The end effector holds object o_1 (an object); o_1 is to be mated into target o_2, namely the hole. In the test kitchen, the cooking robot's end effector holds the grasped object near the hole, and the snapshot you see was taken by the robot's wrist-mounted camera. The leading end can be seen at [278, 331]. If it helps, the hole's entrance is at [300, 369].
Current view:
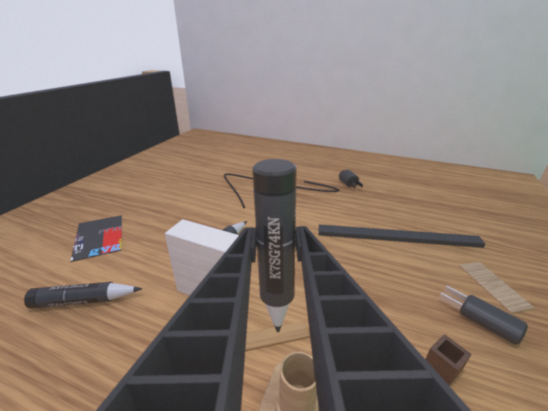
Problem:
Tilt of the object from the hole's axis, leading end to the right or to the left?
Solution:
Right
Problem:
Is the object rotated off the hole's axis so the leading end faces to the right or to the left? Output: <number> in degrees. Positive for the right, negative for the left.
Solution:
2
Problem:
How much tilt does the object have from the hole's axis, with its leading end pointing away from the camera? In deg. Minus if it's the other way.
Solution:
-3
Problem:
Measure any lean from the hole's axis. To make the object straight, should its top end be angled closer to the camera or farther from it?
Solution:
It should be angled closer to the camera.
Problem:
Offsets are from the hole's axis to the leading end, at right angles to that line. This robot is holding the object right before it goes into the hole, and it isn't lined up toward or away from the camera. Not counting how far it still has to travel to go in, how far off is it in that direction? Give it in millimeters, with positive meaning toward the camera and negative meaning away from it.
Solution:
-3.5 mm
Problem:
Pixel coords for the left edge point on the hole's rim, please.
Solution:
[282, 368]
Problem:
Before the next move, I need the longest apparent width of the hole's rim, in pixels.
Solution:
37 px
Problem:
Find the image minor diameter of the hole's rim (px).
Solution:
34 px
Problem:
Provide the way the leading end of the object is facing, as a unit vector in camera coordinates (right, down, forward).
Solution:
[0.02, 0.89, 0.46]
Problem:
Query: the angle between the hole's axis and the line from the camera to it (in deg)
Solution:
30 degrees
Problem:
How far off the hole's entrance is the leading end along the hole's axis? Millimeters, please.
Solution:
28.7 mm
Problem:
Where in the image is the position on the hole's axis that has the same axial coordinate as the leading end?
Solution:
[303, 339]
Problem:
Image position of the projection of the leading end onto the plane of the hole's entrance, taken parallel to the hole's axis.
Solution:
[277, 361]
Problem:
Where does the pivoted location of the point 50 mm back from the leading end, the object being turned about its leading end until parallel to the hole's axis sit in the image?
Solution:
[279, 262]
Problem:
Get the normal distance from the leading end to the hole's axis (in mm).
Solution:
14.2 mm
